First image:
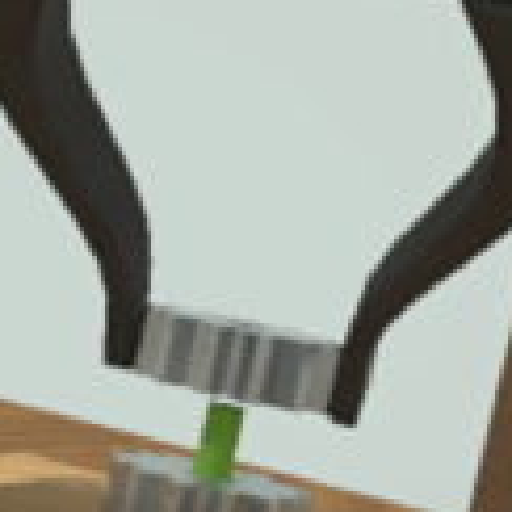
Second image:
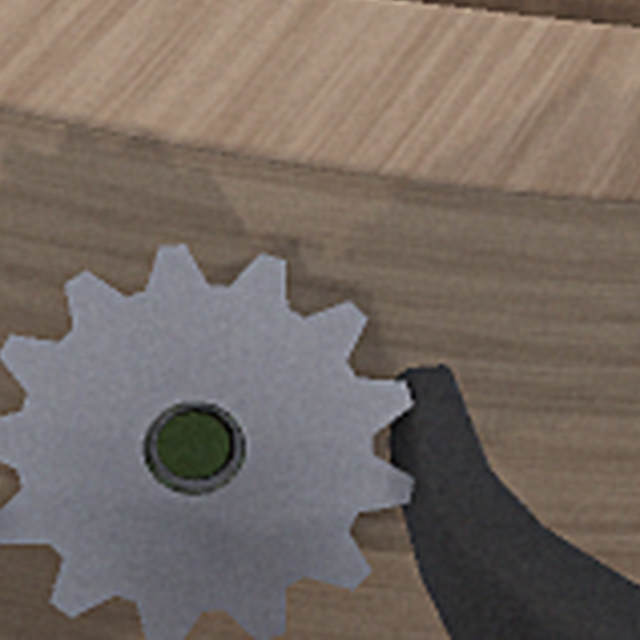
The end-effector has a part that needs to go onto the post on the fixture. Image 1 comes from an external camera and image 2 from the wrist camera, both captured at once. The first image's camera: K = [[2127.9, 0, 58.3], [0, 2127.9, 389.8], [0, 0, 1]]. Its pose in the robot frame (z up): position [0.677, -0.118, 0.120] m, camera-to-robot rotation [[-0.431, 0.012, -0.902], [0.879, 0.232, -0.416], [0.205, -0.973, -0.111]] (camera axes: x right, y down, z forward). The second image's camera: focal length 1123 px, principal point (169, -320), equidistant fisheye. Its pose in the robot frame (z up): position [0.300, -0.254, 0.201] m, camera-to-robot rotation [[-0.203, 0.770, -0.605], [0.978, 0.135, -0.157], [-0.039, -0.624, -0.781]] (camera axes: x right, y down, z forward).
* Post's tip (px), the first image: (227, 405)
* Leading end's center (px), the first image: (232, 390)
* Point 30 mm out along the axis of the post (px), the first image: (261, 249)
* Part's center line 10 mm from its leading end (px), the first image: (243, 338)
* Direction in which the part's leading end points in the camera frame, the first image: [-0.20, 0.97, 0.11]
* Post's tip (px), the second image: (193, 445)
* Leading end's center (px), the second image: (197, 446)
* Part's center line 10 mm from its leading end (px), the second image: (195, 448)
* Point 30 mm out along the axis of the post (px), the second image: (185, 450)
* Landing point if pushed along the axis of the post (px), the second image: (197, 446)
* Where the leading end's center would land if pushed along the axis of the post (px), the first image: (229, 405)
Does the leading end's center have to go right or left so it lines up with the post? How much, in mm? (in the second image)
0 mm
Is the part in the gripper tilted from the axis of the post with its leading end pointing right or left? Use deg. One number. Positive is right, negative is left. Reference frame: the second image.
0.2
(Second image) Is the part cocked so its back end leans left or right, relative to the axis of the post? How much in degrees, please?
0.2° left
